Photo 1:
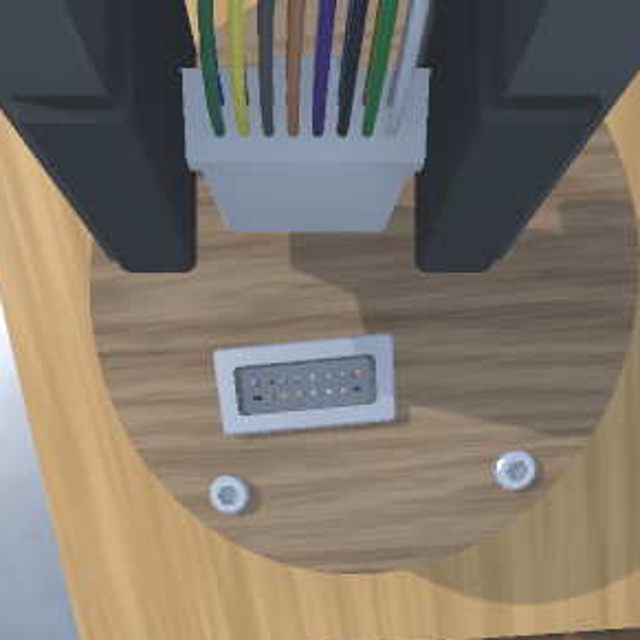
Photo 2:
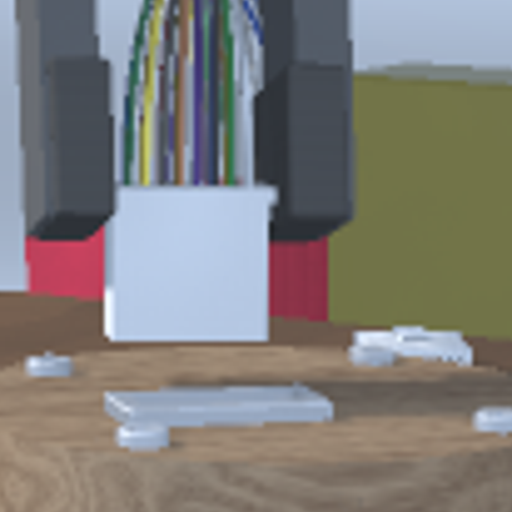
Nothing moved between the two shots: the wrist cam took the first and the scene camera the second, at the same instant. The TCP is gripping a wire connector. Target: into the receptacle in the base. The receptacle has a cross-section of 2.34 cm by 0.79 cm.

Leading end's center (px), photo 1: (305, 203)
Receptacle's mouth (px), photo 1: (305, 385)
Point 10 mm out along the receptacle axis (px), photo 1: (304, 383)
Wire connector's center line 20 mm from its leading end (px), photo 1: (305, 124)
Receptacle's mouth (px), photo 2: (218, 397)
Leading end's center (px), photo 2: (185, 338)
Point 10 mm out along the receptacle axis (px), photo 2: (218, 323)
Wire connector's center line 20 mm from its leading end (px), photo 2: (187, 196)
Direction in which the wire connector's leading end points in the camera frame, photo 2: [-0.04, 0.94, 0.34]
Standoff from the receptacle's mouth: 4 mm
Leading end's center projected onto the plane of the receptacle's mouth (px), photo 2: (185, 365)
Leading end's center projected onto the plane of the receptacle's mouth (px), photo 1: (306, 213)
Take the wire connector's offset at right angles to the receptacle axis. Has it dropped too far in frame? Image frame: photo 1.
No
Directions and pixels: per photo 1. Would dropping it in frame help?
Yes
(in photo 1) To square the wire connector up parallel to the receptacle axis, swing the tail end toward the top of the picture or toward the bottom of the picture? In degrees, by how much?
Down, 1 degree
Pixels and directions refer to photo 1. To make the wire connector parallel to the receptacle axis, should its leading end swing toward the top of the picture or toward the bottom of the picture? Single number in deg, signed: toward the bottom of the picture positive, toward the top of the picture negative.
-1
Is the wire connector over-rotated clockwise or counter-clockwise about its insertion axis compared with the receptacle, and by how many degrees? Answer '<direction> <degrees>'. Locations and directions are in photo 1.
clockwise 5
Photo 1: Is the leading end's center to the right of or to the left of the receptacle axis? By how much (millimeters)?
0 mm
